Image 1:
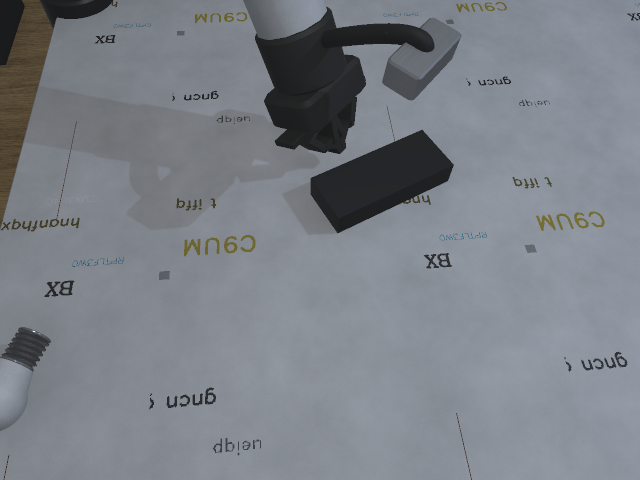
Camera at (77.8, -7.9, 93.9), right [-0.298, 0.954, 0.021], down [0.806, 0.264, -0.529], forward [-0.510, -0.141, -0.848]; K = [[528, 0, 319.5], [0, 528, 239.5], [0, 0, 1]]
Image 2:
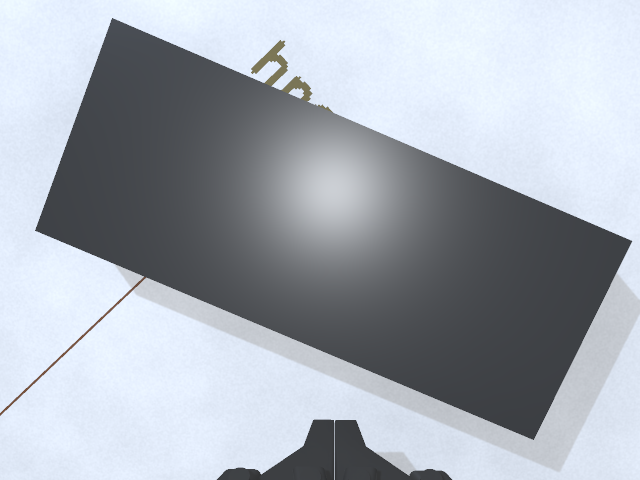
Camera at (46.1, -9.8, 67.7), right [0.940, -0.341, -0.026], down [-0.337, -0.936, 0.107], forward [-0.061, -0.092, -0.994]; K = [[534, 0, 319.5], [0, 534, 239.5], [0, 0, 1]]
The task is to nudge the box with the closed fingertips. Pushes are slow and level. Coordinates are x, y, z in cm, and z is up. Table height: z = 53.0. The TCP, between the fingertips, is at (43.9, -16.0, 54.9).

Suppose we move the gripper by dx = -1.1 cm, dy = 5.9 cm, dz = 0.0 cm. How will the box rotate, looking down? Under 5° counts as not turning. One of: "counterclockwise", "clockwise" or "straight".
clockwise

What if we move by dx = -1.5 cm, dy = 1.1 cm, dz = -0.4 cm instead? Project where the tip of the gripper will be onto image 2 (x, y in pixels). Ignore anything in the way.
(267, 418)
